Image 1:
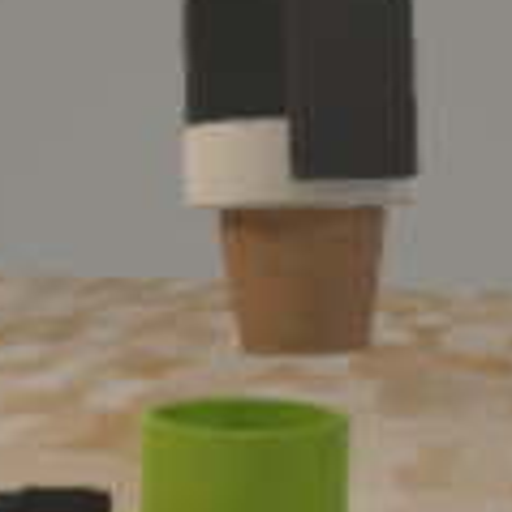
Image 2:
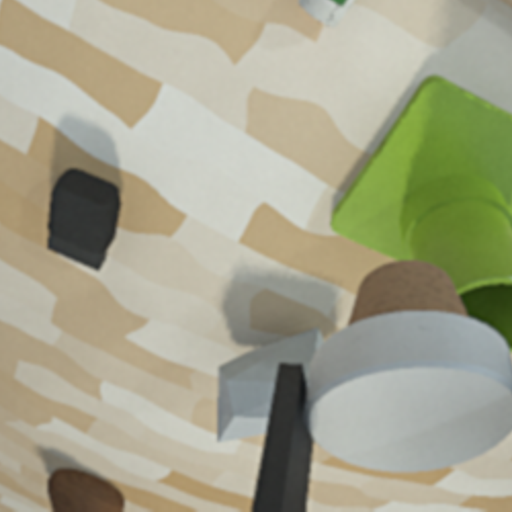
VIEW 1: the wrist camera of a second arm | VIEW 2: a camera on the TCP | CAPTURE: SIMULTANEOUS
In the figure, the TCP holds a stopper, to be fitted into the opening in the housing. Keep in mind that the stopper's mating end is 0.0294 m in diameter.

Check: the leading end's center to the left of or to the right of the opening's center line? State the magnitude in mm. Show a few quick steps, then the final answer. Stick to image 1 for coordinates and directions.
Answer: Leading end at (305, 349), opening at (245, 414)
Gap along the axis ≈ 7.0 mm
Pushed straight in, it lands at (304, 387)
Its miss has a component of 58.4 px right
Scale that way ≈ 5.8 px/mm
Offset = 58.4 / 5.8 = 10.1 mm
Answer: 10.1 mm right
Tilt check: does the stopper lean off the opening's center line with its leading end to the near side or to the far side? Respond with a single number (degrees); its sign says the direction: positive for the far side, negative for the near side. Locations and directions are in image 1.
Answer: -2
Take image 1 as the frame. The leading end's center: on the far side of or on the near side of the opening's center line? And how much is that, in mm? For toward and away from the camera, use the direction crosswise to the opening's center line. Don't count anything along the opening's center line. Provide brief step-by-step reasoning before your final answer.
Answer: Image 1: leading end at (305, 349), opening at (245, 414)
Image 2: leading end at (405, 294), opening at (487, 323)
Let g be the gap along the axis, d the offset away from image 1's camera, and s the offset to the right in image 1
s ≈ 10.1 mm
In image 1 it looks 12.0 mm out along the axis: 0.98 g + 0.18 d = 12.0
In image 2 it looks -16.4 mm across the axis (right is positive): -0.78 d + 0.62 s = -16.4
Solving: g = 6.9 mm, d = 29.1 mm
Answer: 29.1 mm to the far side
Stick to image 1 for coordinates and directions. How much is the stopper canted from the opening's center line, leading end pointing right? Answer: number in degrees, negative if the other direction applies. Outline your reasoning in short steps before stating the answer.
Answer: Leading end at (305, 349)
30 mm back along its center line: (300, 185)
If it were straight, that would be at (310, 185)
The difference has a component of 9.3 px left
At about 5.56 px/mm, that's 9.3 / 5.56 = 1.7 mm
Its tail end leans asin(1.7 / 30) = 3° that way, so its leading end points right
Answer: +3
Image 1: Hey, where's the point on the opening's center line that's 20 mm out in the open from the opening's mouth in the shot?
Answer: (248, 292)
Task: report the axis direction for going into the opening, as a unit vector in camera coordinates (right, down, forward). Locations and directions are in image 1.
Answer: [-0.02, 0.99, 0.14]
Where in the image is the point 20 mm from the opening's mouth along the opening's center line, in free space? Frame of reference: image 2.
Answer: (503, 372)
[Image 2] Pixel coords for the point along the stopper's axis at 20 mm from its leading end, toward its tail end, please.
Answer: (409, 352)
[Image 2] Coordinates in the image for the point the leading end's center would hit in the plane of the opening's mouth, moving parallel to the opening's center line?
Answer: (403, 277)
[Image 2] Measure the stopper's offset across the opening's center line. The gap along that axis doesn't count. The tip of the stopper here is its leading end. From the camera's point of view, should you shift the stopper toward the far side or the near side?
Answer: The far side
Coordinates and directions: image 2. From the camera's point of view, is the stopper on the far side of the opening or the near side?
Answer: The near side
